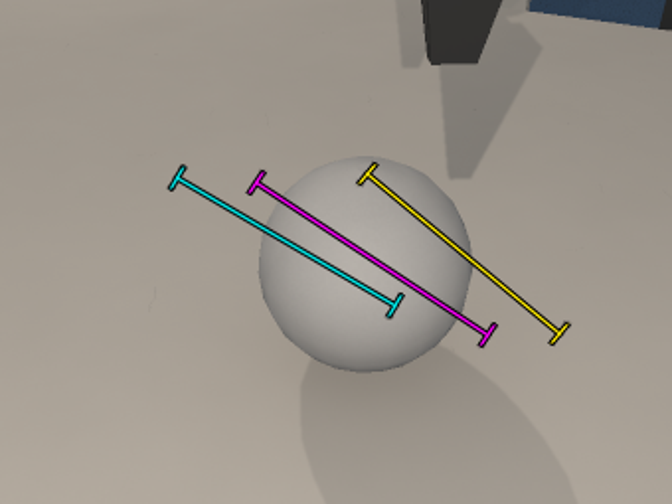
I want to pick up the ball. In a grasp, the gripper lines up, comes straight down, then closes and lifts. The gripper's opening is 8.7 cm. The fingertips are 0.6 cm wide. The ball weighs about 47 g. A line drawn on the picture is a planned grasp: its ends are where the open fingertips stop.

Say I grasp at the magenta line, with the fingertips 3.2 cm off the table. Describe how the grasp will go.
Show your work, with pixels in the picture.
Open fingertips: (256, 182) and (487, 335)
Way in: clear.
The fingers overlap it by 2.1 cm from their tips.
Width at the pads: 5.0 cm
Once gripped, the pads press on it about 10° from head-on.
Weight: about 47 g
Center of mass: (365, 266), 0.3 cm horizontally from the middle of where it's gripped
The pads can hold that.
Answer: It's held firmly, and lifts cleanly.
